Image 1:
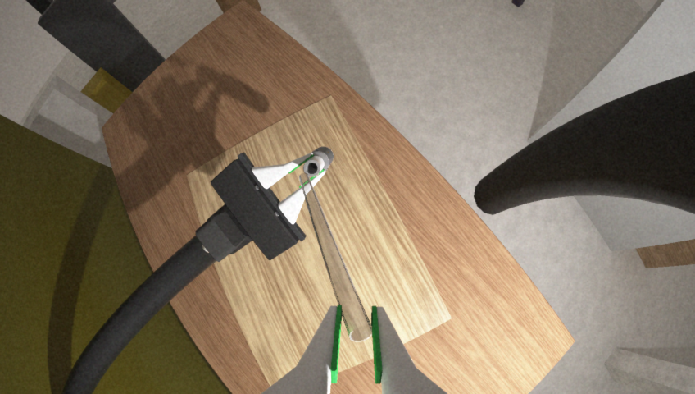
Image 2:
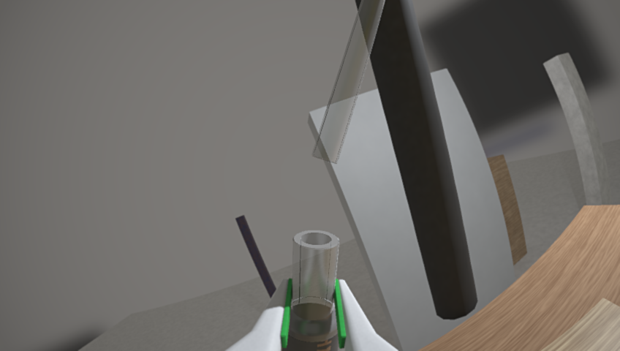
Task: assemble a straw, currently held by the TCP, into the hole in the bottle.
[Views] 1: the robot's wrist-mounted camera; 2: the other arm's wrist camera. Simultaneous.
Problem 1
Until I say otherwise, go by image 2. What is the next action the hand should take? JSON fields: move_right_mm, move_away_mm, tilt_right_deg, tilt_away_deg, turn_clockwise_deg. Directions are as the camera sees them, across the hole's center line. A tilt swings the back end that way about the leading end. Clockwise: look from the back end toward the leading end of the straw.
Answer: {"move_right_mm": -1.4, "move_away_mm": 3.8, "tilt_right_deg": -15, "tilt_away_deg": -9, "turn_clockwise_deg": 0}
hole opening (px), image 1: (311, 168)
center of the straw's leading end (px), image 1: (303, 177)
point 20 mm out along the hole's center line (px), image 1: (308, 172)
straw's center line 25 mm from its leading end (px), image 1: (307, 187)
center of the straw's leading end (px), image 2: (324, 159)
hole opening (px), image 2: (316, 238)
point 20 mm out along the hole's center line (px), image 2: (318, 182)
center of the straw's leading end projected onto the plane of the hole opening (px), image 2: (319, 243)
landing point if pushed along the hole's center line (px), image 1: (309, 171)

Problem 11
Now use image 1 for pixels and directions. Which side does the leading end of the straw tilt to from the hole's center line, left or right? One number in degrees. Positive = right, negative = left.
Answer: -15.9

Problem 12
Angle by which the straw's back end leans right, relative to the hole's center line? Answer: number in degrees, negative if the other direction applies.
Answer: 15.9

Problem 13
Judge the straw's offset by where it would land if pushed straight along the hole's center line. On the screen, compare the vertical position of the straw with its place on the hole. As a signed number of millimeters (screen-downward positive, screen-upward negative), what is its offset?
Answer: +3.2 mm

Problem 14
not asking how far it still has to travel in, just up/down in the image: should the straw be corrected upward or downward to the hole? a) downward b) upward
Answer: b
